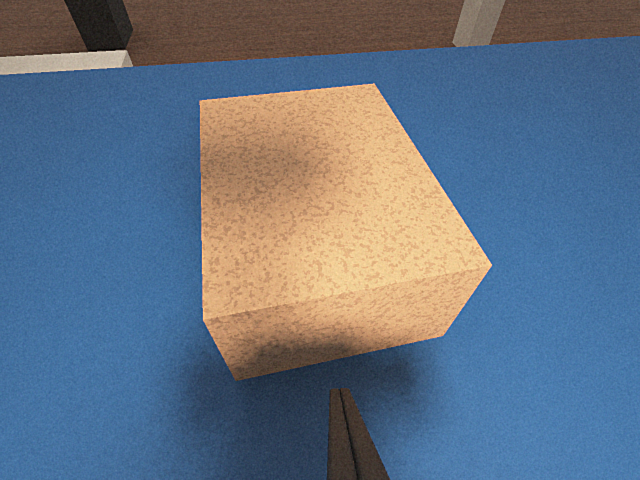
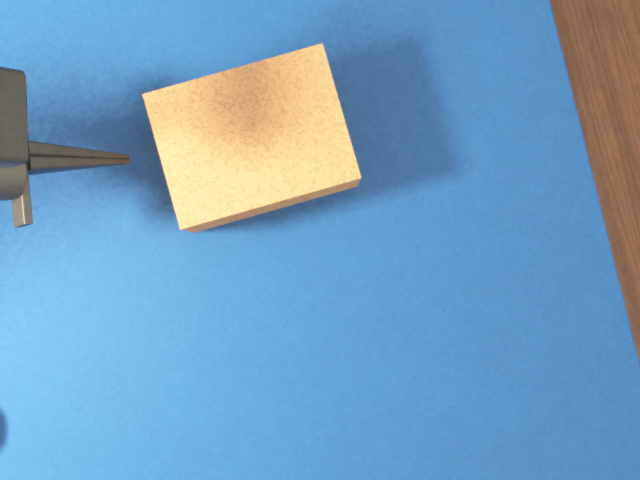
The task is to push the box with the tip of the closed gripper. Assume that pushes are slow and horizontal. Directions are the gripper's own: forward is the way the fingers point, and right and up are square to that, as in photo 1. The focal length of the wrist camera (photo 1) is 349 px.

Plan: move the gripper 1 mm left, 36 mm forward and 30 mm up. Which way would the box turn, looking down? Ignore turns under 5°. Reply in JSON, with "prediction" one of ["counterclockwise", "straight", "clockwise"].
{"prediction": "straight"}

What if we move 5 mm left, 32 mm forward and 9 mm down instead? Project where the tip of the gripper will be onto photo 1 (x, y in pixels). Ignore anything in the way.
(320, 365)

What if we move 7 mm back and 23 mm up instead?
(341, 341)

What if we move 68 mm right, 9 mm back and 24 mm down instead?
(547, 465)

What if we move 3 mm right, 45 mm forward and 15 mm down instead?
(335, 361)

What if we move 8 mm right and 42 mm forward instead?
(347, 333)

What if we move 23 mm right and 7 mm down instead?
(405, 409)

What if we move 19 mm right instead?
(395, 391)

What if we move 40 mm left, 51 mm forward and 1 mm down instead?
(243, 329)
